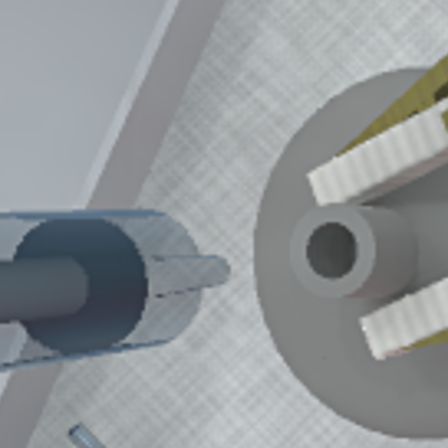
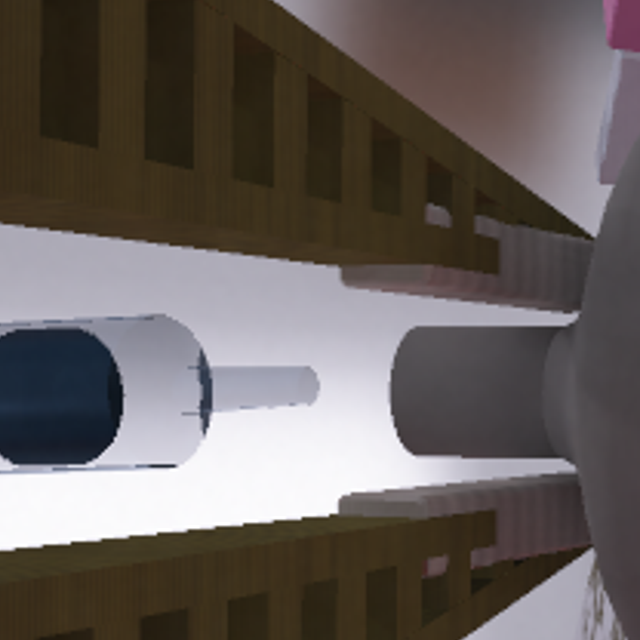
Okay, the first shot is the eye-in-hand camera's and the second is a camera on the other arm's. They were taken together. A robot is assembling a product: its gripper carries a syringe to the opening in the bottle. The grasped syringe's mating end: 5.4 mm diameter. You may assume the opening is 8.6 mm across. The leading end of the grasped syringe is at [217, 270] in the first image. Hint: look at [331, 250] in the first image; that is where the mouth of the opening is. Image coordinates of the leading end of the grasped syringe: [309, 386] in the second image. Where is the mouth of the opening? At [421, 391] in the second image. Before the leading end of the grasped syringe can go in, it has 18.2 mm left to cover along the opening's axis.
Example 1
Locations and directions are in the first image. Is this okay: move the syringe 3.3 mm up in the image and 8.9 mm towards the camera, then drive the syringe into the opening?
No. Tilt the syringe's back end 3° up in the image, pivoting on its leading end. Then make that move, and push it straight in.
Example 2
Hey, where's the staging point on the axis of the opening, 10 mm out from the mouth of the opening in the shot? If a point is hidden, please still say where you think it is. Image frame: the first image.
[300, 249]
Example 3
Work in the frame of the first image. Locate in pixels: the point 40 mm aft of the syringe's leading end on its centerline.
[40, 288]
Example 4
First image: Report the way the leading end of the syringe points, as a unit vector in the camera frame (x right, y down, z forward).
[0.46, -0.09, 0.88]
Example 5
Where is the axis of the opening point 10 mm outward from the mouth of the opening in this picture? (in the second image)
[333, 390]
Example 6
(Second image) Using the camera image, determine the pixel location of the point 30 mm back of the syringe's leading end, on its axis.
[71, 396]
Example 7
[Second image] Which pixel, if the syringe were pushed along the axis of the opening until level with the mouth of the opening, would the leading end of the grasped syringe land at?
[460, 387]
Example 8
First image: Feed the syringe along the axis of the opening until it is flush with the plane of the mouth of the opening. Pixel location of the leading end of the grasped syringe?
[279, 271]
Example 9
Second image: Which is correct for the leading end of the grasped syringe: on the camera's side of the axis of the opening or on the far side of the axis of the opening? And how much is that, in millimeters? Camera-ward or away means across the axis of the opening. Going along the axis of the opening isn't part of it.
Far side, 9.5 mm
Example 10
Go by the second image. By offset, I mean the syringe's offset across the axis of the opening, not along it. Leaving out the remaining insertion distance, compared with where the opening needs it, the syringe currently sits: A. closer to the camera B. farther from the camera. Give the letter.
B
